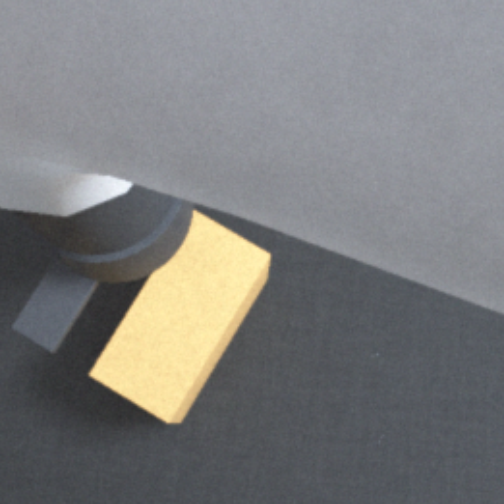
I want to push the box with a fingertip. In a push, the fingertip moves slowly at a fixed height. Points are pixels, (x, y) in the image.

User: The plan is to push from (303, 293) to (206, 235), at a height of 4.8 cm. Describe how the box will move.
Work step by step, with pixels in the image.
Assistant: In the image, it goes mostly left.
The center of mass is at (186, 322). Projected to the push's height, it's at (183, 319).
The push's line passes above the center of mass.
Pushing left, above the center of mass, turns it counterclockwise.
Answer: It slides, and turns counterclockwise by about 35° (seen from above).
